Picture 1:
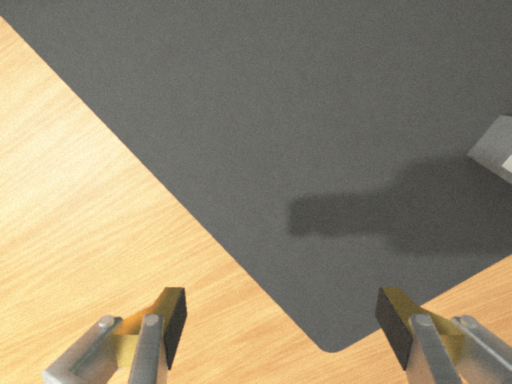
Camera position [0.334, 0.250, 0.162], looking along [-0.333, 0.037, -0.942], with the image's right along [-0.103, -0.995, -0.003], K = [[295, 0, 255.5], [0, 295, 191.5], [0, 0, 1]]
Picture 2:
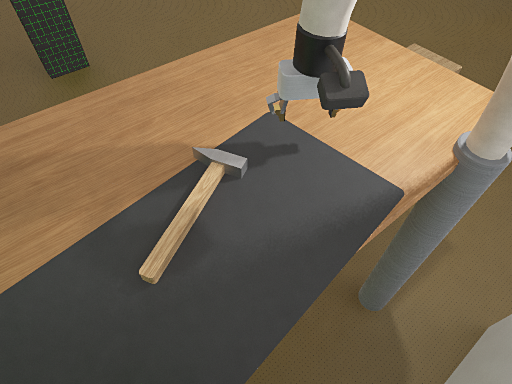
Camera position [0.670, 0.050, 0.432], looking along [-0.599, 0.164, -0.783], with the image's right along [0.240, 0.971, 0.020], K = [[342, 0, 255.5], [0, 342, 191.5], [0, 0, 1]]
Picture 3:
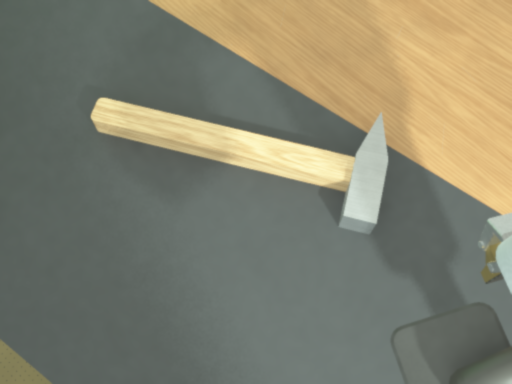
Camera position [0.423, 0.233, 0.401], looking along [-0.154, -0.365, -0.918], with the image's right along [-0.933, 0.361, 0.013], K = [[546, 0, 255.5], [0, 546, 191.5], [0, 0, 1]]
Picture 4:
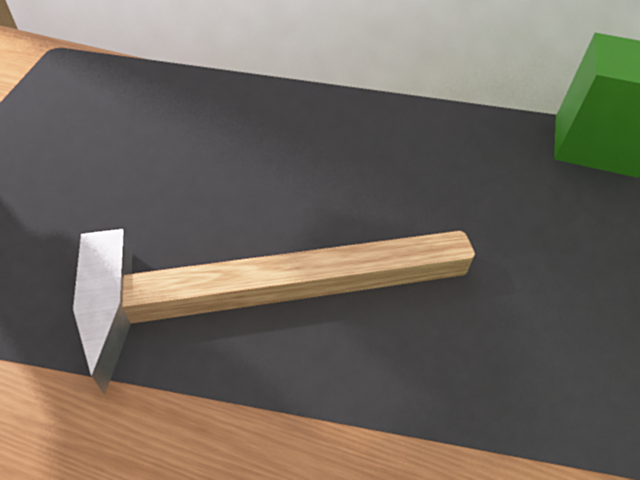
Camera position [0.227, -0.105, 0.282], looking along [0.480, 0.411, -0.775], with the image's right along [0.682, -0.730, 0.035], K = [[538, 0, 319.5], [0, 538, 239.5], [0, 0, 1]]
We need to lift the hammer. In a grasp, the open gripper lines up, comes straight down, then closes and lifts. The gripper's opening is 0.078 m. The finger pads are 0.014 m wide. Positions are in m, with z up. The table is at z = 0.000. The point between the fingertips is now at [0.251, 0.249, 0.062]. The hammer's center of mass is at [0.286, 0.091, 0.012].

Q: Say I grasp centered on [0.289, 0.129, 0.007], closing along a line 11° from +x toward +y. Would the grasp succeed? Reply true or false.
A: false

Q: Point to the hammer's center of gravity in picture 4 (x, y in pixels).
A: [131, 292]
